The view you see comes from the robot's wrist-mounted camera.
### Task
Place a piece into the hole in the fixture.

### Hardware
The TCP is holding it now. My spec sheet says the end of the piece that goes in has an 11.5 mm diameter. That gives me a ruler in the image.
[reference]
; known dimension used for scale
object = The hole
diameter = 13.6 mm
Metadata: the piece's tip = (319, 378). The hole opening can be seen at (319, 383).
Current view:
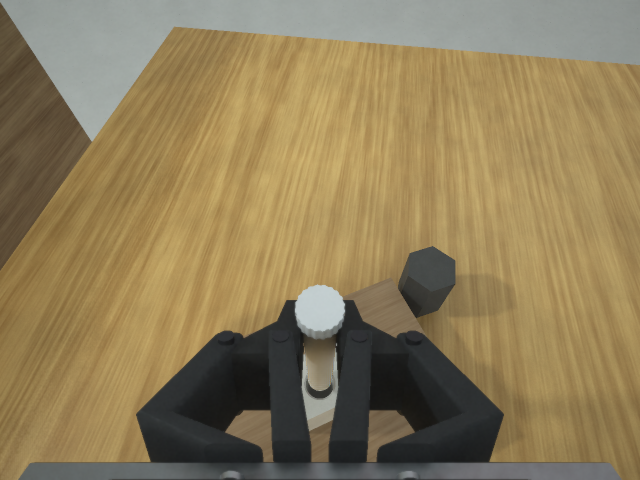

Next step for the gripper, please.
It's lined up and straight, so push it straight in.
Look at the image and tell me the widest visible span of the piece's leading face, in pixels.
23 px
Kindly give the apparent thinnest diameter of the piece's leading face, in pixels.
22 px
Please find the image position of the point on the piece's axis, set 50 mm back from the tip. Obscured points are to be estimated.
(319, 343)
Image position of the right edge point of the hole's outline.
(333, 383)
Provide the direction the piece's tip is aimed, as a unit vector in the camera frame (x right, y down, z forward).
[0.00, 0.56, 0.83]
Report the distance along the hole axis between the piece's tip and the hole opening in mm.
Unclear from nearly end-on: roughly 4 to 25 mm. A look from the side would help.
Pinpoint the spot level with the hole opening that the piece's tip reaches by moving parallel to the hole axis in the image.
(319, 381)
